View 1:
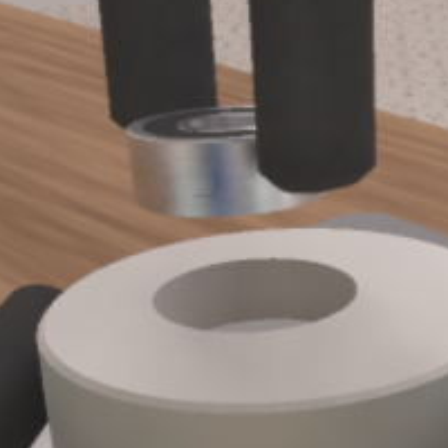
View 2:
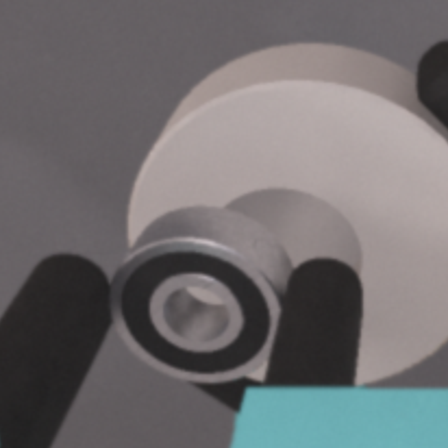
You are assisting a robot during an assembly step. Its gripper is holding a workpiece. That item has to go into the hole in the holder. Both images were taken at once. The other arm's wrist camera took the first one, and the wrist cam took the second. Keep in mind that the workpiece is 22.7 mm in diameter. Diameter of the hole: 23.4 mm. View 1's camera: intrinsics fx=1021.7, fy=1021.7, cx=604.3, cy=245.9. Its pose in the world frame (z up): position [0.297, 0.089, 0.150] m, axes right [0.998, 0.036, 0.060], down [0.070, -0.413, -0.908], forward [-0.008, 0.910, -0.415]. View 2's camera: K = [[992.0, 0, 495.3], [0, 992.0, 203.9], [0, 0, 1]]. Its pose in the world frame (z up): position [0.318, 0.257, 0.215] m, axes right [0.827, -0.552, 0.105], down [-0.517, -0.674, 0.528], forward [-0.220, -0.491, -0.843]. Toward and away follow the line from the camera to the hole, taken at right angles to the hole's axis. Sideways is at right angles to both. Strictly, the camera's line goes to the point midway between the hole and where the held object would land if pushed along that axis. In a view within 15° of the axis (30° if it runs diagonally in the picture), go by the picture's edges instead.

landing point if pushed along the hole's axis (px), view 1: (240, 268)
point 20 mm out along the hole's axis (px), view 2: (262, 337)
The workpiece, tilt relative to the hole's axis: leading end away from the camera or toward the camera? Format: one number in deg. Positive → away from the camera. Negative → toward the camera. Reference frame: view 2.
-1.4
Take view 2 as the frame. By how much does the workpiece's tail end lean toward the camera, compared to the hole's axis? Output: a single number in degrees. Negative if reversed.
-1.4
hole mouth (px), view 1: (258, 292)
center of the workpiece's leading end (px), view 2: (213, 278)
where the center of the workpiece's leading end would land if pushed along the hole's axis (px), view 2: (227, 240)
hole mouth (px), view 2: (283, 258)
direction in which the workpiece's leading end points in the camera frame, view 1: [-0.01, 0.95, 0.31]
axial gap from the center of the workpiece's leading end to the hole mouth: 10.2 mm
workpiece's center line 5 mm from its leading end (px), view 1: (231, 151)
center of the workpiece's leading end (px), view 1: (235, 191)
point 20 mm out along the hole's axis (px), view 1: (248, 129)
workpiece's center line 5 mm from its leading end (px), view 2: (203, 298)
